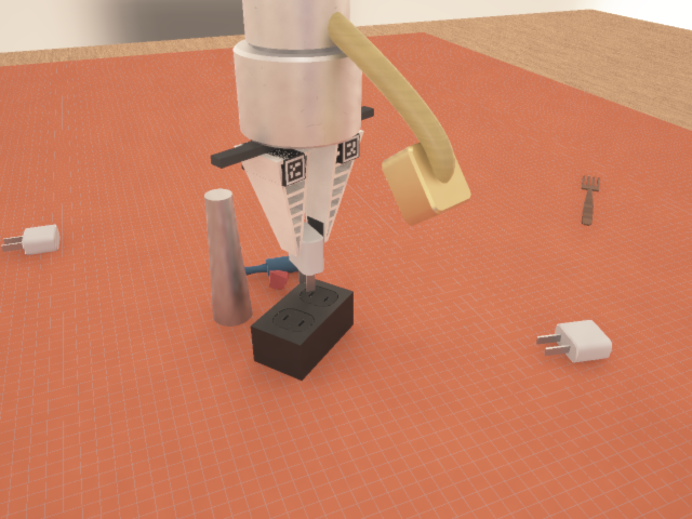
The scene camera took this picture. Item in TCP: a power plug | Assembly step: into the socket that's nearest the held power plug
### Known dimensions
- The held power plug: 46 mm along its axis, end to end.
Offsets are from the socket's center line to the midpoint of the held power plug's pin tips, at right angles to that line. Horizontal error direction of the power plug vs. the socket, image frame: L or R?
L

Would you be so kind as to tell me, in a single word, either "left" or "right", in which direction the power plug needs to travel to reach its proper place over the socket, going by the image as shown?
right

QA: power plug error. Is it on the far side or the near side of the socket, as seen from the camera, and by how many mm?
Far side, 5.1 mm

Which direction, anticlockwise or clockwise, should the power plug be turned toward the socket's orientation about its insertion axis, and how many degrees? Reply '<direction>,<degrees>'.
anticlockwise,30

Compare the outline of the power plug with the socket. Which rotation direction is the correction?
Counterclockwise

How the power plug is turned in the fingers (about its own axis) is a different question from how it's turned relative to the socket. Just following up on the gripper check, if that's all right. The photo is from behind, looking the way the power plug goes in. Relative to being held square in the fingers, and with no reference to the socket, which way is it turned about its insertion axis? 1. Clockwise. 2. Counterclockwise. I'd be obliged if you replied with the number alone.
1

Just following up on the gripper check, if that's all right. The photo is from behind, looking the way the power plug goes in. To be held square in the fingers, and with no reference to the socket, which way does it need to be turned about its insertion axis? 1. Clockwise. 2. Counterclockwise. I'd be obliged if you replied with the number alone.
2

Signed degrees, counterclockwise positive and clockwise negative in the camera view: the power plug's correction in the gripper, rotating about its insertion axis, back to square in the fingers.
18°
